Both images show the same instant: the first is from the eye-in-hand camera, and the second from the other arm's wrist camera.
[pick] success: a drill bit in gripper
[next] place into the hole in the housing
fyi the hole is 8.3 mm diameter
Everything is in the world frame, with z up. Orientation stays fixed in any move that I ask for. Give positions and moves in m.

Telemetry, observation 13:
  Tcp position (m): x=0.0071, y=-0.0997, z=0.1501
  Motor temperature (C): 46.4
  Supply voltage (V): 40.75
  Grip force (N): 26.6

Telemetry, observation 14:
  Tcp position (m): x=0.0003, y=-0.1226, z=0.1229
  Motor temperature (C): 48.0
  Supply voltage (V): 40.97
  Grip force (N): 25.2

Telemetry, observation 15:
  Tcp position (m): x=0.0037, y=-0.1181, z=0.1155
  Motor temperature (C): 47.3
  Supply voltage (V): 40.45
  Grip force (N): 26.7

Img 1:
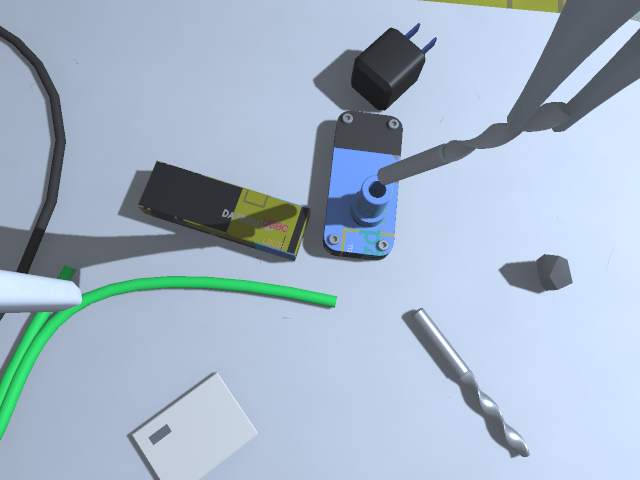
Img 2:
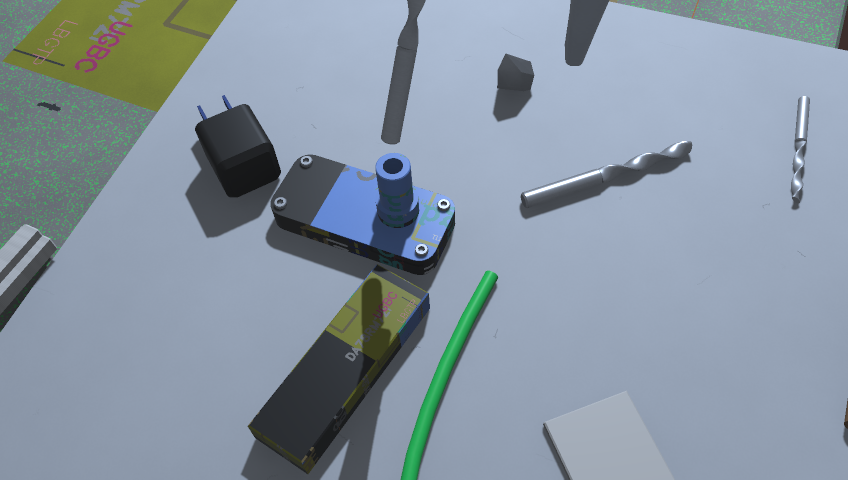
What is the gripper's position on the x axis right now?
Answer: 0.0037 m

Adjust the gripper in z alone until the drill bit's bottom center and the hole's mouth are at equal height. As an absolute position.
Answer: x=0.0037, y=-0.1181, z=0.0998

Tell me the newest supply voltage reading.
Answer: 40.45 V
